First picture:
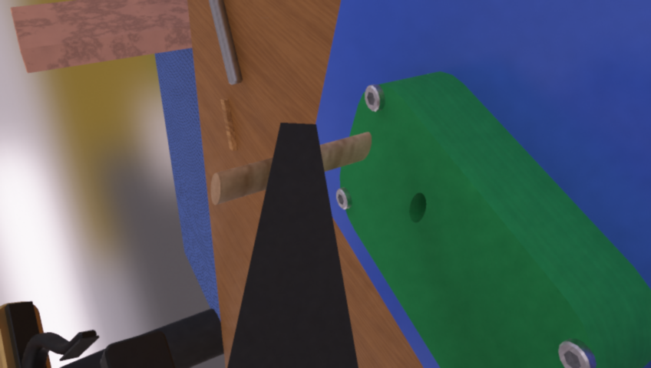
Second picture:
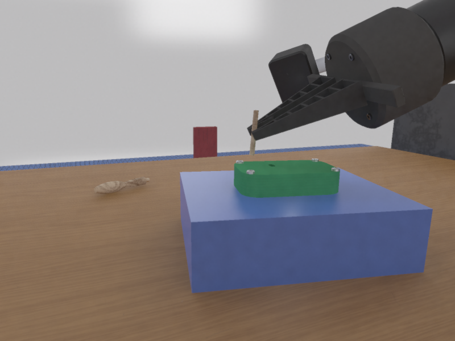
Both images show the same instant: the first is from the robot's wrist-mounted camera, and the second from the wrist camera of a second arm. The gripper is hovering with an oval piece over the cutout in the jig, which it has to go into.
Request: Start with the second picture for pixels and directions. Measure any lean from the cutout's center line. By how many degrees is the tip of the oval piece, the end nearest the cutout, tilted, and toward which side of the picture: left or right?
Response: 4° to the left

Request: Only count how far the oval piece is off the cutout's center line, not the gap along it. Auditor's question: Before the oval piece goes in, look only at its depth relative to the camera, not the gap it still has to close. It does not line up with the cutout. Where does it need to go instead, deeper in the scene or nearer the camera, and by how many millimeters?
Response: Nearer the camera, 2.8 mm

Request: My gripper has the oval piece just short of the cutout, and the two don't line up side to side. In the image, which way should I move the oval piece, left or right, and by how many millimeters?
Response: Right, 14.8 mm

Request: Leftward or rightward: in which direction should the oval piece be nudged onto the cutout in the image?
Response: Rightward

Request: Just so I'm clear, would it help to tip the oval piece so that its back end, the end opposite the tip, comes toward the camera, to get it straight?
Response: Yes
